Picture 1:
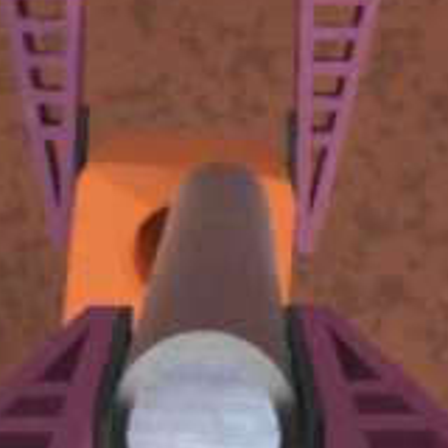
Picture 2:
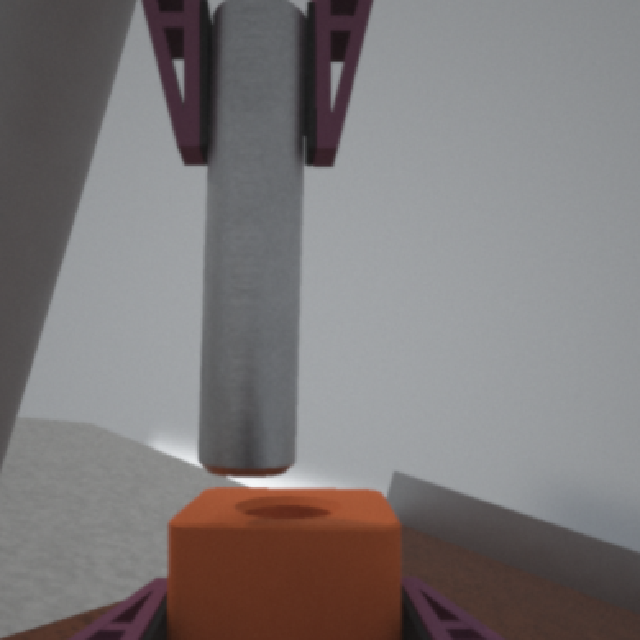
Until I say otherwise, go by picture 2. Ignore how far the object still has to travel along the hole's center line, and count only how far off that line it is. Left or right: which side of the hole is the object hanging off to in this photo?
left

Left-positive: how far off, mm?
8.6 mm

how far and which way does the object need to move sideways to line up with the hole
8.6 mm right

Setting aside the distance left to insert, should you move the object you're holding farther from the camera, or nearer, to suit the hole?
Farther

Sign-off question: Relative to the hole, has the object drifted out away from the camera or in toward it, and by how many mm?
In toward the camera, 11.6 mm

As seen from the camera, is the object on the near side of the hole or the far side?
near
